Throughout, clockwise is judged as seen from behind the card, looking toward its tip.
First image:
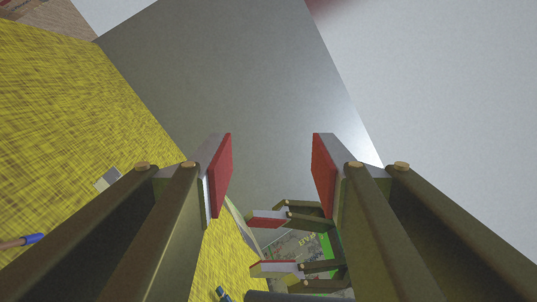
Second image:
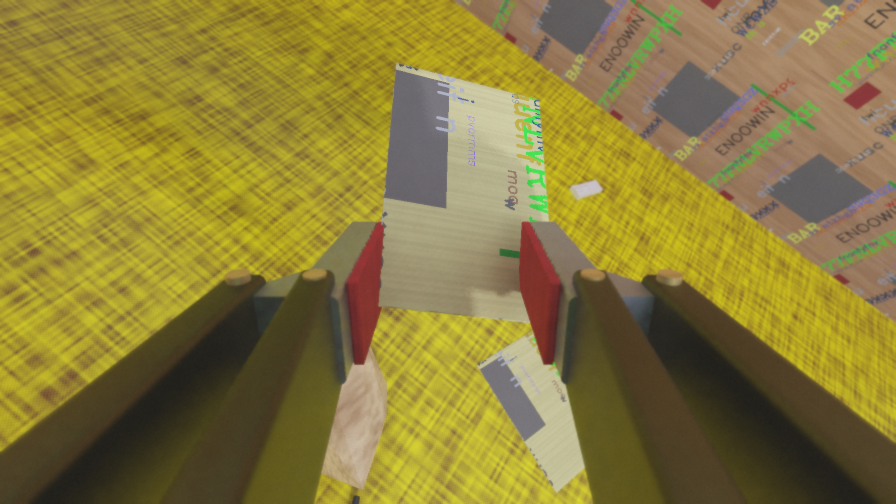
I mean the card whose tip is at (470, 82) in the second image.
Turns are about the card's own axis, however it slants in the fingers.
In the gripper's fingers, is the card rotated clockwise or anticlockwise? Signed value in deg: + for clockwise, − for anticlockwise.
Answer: +18
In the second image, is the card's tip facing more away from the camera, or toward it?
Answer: away
